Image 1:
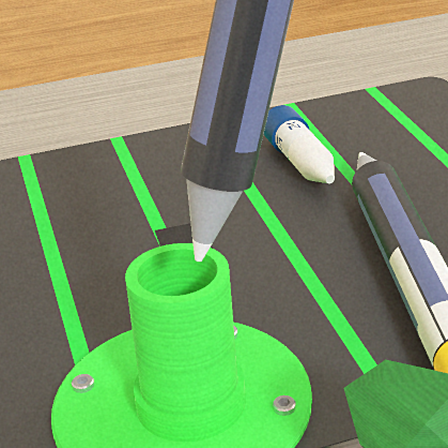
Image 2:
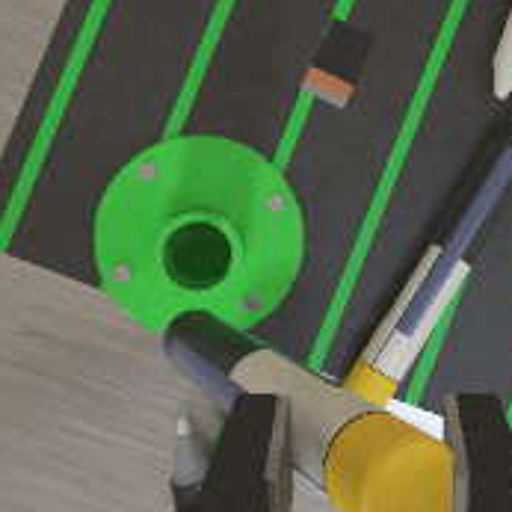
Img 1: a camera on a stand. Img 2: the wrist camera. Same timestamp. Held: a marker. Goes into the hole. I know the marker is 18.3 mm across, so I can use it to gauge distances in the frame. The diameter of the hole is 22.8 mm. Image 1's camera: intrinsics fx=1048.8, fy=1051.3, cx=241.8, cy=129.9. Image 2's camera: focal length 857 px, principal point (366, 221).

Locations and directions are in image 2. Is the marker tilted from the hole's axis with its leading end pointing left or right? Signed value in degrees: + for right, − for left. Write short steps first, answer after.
Leading end at (174, 326)
50 mm back along its center line: (223, 360)
If it were straight, that would be at (161, 354)
The difference has a component of 61.3 px right
At about 4.03 px/mm, that's 61.3 / 4.03 = 15.2 mm
Its rear end leans asin(15.2 / 50) = 18° that way, so its leading end points left
=> -18
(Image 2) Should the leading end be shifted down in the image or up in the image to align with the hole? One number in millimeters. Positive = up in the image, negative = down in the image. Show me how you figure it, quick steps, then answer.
Leading end at (174, 326), hole at (197, 256)
Gap along the axis ≈ 17.0 mm
Pushed straight in, it lands at (177, 318)
Its miss has a component of 62.3 px down in the image
Scale that way ≈ 3.04 px/mm
Offset = 62.3 / 3.04 = 20.5 mm
=> 20.5
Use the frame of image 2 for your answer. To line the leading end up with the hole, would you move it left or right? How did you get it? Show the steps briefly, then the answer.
Leading end at (174, 326), hole at (197, 256)
Gap along the axis ≈ 17.0 mm
Pushed straight in, it lands at (177, 318)
Its miss has a component of 20.4 px left
Scale that way ≈ 3.11 px/mm
Offset = 20.4 / 3.11 = 6.6 mm
=> Right
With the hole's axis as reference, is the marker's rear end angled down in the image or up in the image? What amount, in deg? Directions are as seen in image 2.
Down, 3 degrees
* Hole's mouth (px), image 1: (177, 271)
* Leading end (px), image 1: (198, 259)
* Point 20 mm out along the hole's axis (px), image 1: (170, 210)
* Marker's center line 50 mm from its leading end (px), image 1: (238, 75)
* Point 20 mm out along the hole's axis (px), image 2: (195, 260)
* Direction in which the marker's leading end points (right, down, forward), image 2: [-0.45, -0.07, 0.89]
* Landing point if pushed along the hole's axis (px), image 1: (203, 313)
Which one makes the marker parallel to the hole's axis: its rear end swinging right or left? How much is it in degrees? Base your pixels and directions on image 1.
Left, 16 degrees
